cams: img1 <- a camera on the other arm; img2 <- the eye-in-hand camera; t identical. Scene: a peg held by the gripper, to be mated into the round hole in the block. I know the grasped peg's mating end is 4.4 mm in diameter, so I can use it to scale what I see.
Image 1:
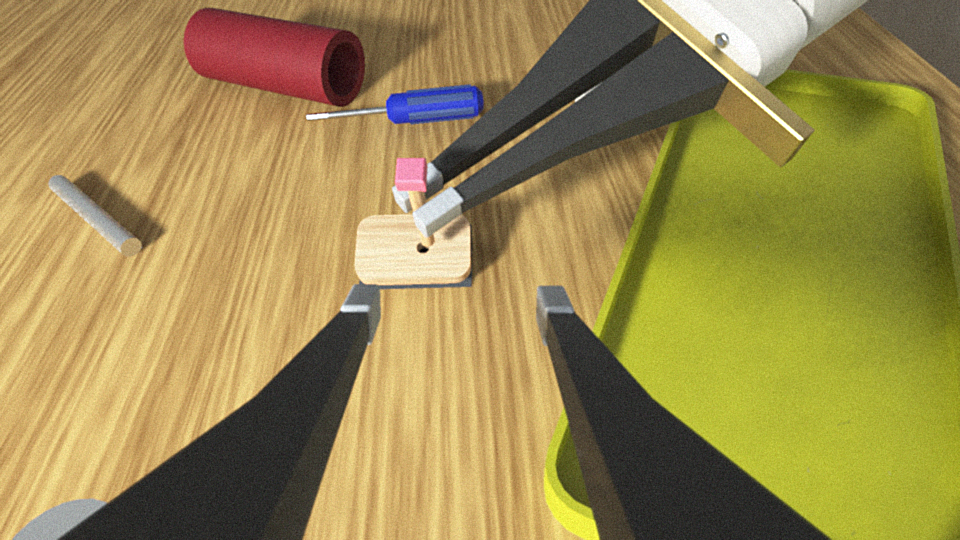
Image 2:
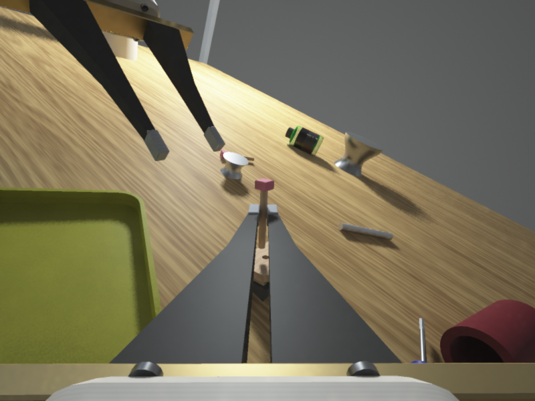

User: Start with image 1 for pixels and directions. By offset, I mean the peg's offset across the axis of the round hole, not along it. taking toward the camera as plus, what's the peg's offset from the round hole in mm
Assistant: +2.1 mm
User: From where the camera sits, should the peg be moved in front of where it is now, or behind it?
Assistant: behind
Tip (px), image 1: [428, 240]
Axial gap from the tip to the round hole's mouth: 7.9 mm
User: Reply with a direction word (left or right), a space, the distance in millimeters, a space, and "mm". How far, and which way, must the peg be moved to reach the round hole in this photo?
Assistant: left 2.3 mm
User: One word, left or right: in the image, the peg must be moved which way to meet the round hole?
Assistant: left
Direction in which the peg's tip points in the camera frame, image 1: [0.05, 0.41, 0.91]
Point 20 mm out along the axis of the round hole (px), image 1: [415, 219]
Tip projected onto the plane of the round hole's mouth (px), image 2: [261, 258]
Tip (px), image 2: [261, 247]
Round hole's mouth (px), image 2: [265, 257]
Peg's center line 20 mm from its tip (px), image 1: [420, 211]
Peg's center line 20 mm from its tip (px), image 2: [263, 217]
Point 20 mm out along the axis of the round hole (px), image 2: [267, 228]
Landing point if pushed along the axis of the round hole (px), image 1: [430, 251]
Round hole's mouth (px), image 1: [422, 247]
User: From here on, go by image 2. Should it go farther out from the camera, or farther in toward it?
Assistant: Farther out from the camera, 1.4 mm.
